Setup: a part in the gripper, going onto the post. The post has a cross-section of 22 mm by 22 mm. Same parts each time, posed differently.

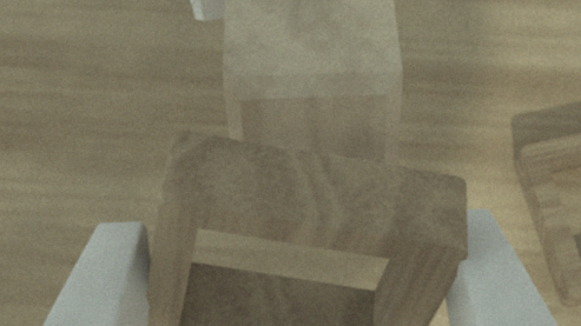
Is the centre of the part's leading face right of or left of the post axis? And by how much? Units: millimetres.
left, 2 mm
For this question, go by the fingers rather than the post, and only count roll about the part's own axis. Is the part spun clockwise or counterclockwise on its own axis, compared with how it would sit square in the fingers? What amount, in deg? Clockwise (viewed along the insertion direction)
clockwise, 11°
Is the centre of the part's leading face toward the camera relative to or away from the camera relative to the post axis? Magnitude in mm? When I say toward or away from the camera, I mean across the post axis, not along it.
away, 5 mm

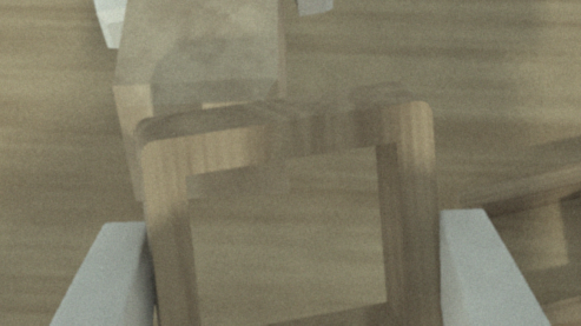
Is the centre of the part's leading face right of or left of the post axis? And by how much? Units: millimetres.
right, 11 mm
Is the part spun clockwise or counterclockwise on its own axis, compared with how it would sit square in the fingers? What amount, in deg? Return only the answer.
counterclockwise, 3°
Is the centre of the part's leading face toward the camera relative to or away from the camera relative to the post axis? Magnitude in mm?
toward, 2 mm

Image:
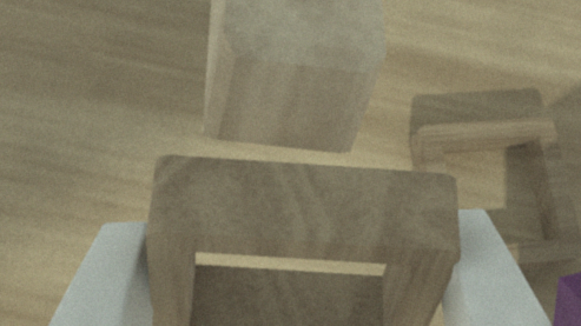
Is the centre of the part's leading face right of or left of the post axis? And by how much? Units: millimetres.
right, 1 mm
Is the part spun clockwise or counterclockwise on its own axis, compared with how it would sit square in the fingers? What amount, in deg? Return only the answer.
clockwise, 6°
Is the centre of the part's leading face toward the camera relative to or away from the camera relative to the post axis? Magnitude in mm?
toward, 2 mm

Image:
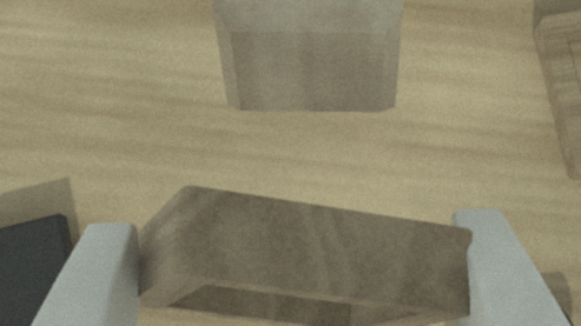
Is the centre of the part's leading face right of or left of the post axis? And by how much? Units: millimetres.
left, 1 mm
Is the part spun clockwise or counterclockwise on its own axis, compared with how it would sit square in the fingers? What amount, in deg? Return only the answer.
clockwise, 17°
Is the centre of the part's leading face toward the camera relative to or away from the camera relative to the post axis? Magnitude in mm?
away, 13 mm

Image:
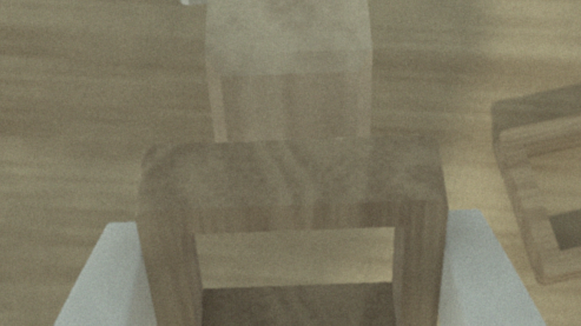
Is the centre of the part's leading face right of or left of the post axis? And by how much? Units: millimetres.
0 mm
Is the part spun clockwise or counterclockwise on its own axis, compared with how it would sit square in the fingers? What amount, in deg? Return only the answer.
0°
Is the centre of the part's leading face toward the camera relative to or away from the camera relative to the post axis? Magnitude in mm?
0 mm

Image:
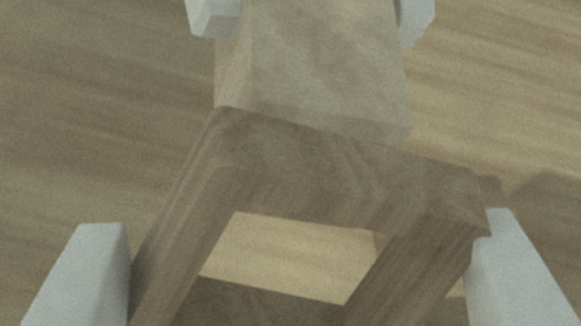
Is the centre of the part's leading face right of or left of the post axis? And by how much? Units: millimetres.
left, 2 mm
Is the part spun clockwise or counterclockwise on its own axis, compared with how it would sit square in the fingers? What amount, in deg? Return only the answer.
clockwise, 25°
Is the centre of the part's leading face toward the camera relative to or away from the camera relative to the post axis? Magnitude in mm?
toward, 4 mm

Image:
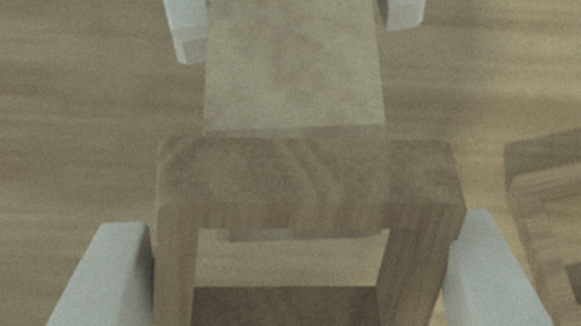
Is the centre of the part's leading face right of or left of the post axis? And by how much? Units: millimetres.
left, 1 mm
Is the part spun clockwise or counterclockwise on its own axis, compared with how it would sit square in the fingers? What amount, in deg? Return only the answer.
clockwise, 8°
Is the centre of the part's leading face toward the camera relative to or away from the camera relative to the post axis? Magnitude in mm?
away, 2 mm

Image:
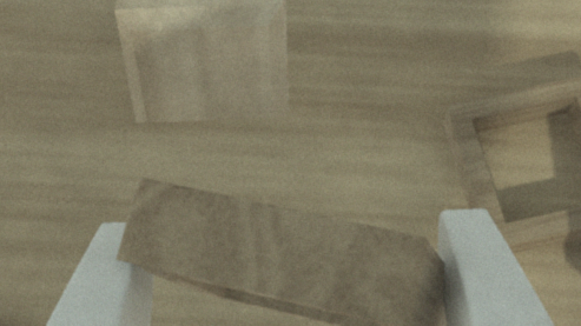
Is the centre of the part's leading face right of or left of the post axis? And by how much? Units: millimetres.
right, 14 mm
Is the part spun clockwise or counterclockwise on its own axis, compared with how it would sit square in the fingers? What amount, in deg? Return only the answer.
counterclockwise, 13°
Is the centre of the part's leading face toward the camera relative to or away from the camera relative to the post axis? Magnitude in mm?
away, 4 mm
